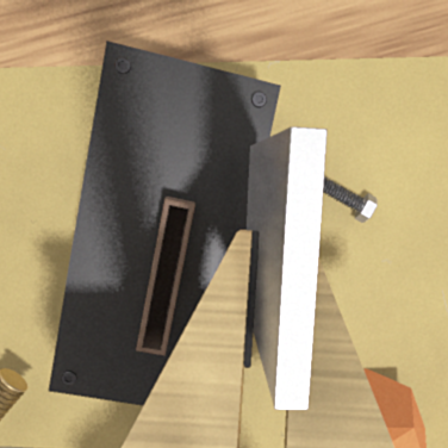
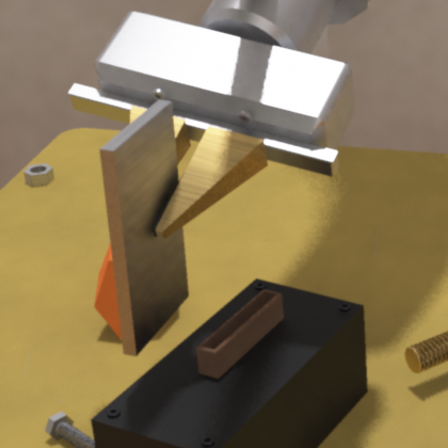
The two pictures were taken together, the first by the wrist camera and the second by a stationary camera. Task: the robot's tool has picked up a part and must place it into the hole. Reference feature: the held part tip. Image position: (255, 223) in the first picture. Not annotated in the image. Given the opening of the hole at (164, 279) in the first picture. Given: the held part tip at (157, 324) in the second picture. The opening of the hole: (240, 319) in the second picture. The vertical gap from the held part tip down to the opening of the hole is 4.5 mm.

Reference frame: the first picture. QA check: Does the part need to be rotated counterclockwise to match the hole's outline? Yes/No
No
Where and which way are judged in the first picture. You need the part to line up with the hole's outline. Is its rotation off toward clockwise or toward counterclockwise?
It's off toward counterclockwise.
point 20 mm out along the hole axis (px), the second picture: (235, 273)
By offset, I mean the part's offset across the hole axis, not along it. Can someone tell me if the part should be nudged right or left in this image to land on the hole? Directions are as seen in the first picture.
It should be nudged left.
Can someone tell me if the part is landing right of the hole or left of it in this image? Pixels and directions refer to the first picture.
It's landing right of it.
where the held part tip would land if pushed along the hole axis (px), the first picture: (254, 221)
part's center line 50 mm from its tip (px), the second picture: (145, 204)
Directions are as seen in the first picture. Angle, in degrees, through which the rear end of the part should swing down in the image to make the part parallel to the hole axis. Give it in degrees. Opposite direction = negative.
0
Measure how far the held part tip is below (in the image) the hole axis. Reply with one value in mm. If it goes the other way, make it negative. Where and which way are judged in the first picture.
-15.9
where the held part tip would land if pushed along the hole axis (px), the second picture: (158, 334)
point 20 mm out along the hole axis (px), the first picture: (162, 294)
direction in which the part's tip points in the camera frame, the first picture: [-0.10, -0.19, 0.98]
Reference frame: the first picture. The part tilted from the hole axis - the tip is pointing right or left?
right
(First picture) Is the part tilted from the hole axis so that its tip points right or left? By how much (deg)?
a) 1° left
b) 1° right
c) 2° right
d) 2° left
c
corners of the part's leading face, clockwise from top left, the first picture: (250, 146), (268, 147), (261, 296), (243, 296)
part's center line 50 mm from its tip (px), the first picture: (276, 247)
